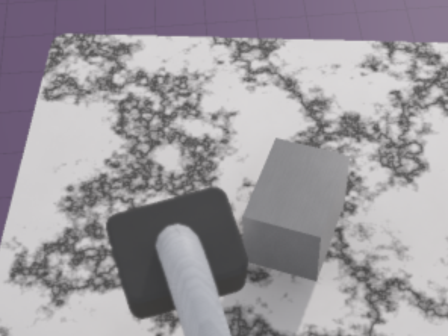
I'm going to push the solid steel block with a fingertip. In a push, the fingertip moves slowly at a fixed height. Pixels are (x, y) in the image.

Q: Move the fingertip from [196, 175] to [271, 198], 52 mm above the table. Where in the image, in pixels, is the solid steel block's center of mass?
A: [296, 209]

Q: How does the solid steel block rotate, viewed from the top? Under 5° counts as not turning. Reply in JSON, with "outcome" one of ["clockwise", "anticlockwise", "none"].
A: {"outcome": "anticlockwise"}
